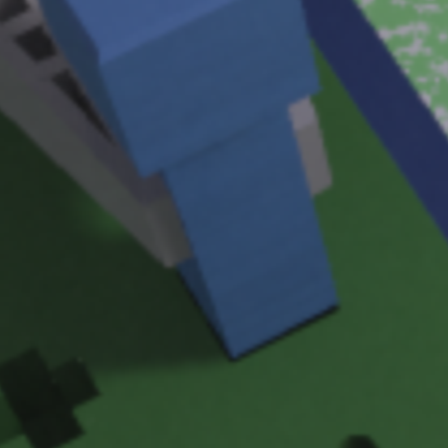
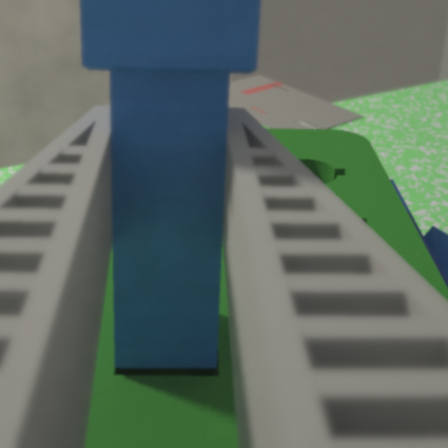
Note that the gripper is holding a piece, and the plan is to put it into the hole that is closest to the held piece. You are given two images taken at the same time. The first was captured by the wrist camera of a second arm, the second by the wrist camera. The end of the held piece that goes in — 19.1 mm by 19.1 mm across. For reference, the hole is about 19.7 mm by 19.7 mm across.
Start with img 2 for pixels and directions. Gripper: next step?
It's lined up and straight, so guide it straight in.
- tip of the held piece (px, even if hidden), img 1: (259, 289)
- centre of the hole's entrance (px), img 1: (257, 291)
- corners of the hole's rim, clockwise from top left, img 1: (176, 273), (284, 220), (340, 309), (230, 364)
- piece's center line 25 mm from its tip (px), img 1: (232, 206)
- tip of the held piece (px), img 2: (166, 340)
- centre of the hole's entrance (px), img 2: (168, 341)
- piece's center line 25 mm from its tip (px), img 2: (168, 230)
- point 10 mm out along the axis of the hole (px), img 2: (168, 299)
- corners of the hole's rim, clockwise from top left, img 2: (122, 310), (216, 311), (219, 376), (113, 375)
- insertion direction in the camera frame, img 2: [-0.03, 0.92, 0.39]
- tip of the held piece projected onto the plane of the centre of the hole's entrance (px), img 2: (166, 341)
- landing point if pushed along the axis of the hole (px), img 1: (259, 290)
